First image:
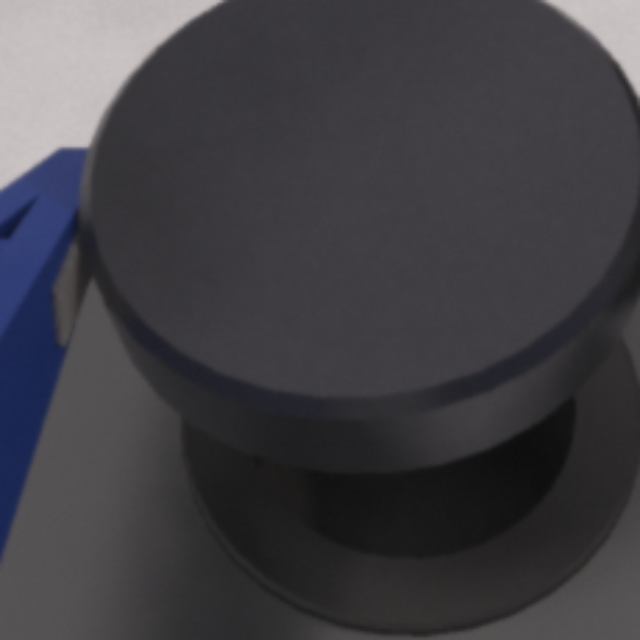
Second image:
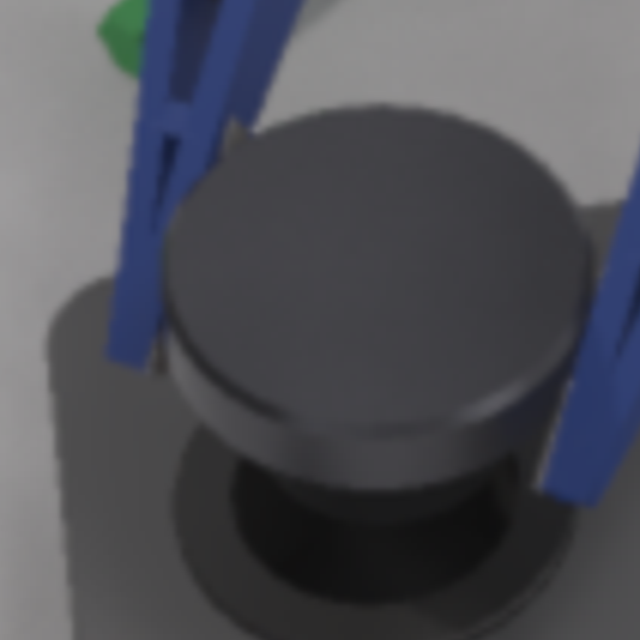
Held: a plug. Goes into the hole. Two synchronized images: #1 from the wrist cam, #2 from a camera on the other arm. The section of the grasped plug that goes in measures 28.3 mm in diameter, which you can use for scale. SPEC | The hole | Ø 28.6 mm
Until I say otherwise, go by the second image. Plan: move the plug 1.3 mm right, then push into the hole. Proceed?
No. That move goes the wrong way. Tilt the plug's tail end 2° left, pivoting on its bottom. Shift the plug 1.3 mm left. Then push it straight in.

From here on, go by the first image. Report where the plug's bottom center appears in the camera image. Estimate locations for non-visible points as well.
(390, 340)

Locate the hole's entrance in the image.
(410, 402)

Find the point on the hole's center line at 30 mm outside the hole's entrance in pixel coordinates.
(400, 194)

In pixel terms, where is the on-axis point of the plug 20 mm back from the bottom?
(367, 192)

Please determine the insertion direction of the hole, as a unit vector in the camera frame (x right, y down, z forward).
[0.05, 0.62, 0.78]

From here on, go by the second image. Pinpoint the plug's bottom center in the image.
(382, 420)

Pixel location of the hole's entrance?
(375, 486)

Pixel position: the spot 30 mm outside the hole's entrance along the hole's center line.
(354, 288)

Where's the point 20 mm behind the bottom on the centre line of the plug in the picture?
(377, 288)

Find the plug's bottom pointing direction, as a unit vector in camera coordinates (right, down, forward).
[0.02, 0.64, 0.77]

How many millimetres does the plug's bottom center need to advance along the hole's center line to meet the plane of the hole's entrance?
10.7 mm

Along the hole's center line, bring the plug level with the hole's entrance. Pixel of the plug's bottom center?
(388, 488)

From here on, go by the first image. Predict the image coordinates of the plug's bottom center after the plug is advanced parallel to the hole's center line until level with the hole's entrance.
(394, 405)
